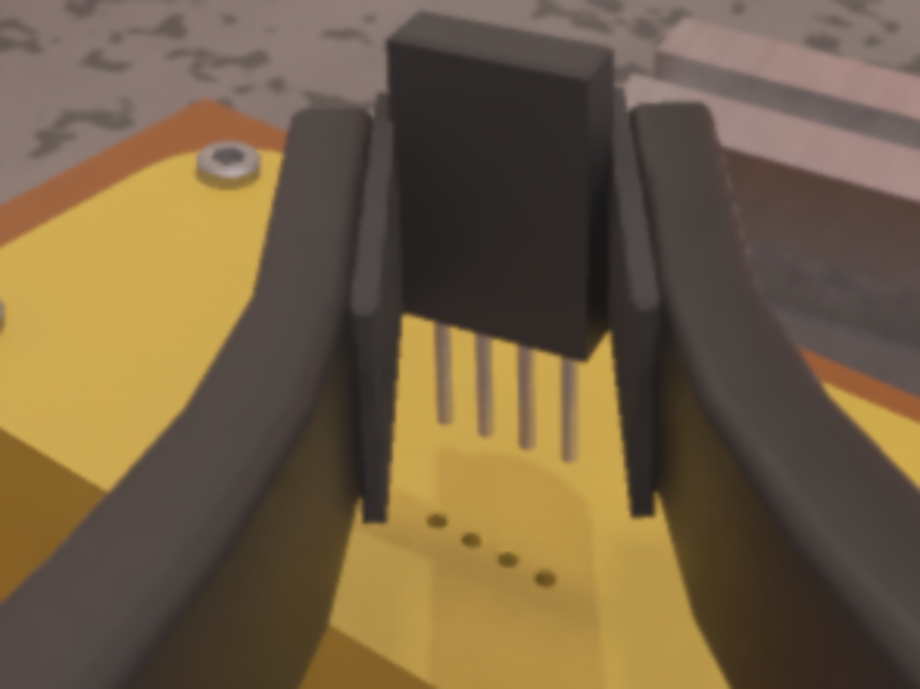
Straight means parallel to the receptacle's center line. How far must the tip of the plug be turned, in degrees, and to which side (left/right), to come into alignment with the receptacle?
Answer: 5 degrees, left

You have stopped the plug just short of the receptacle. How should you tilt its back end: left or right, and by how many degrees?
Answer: Right, 5°

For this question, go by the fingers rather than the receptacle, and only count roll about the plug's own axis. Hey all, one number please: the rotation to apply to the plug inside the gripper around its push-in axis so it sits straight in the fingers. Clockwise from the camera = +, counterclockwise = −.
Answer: -26°

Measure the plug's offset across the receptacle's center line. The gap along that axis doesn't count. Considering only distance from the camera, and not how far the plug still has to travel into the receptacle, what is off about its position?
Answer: It is too close to the camera

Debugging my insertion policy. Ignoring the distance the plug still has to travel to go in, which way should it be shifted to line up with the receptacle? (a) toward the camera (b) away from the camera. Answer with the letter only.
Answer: b

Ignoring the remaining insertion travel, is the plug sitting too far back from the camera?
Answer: No.

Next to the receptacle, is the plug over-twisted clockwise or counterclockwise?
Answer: counterclockwise
